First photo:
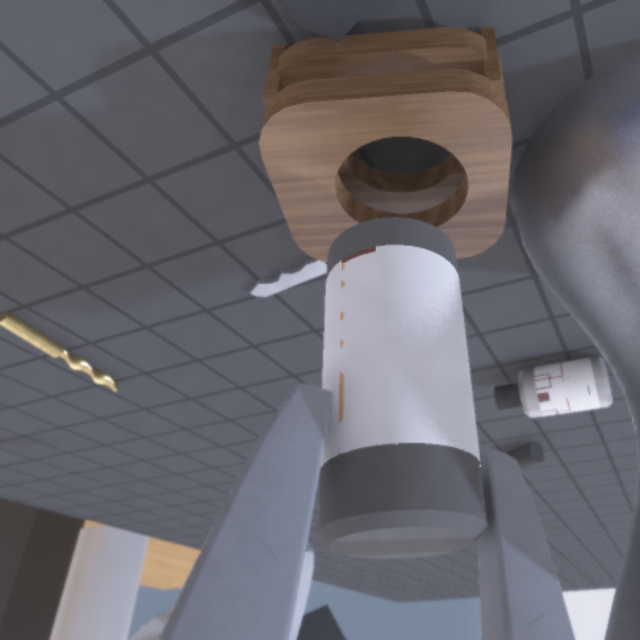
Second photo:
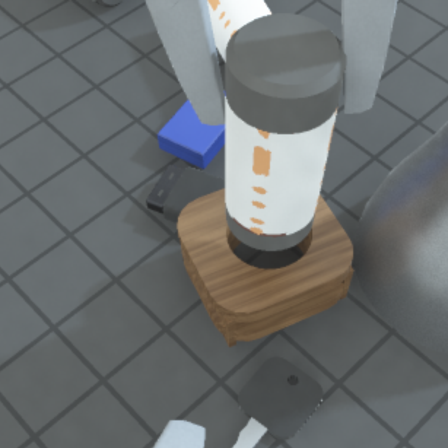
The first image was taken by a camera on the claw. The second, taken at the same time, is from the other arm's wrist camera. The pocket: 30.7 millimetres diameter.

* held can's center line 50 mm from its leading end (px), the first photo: (400, 473)
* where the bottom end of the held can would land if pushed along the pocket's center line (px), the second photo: (268, 245)
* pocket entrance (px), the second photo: (269, 232)
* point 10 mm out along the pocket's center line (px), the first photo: (401, 222)
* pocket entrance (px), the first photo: (401, 190)

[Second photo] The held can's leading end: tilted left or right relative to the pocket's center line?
left

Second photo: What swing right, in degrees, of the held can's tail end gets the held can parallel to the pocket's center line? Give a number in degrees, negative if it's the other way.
-2.1
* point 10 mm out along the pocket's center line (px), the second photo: (270, 214)
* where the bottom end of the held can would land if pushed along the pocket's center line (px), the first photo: (392, 205)
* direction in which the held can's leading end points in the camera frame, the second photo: [-0.03, 0.44, 0.90]
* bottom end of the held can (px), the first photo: (391, 254)
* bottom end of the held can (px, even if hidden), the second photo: (269, 218)

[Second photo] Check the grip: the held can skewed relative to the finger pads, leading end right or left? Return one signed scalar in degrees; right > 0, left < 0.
-12.0

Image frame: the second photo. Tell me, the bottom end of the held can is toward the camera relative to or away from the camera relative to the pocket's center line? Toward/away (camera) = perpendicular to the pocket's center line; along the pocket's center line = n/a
toward

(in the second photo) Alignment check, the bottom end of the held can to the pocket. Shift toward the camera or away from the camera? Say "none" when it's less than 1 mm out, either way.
away

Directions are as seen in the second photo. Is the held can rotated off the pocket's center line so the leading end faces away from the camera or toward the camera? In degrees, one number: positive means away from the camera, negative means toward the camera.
-0.8
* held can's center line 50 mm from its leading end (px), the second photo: (282, 91)
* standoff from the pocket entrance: 15.0 mm
